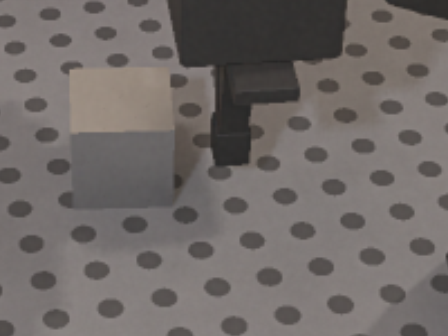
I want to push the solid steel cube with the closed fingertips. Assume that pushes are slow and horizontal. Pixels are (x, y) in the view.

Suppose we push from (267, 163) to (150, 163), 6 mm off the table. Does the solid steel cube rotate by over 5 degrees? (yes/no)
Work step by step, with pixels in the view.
In the view, it goes mostly left.
The center of mass is at (121, 137). Projected to the push's height, it's at (121, 162).
The push's line passes through the center of mass.
Pushing left, through the center of mass, slides it with almost no turn.
Answer: no
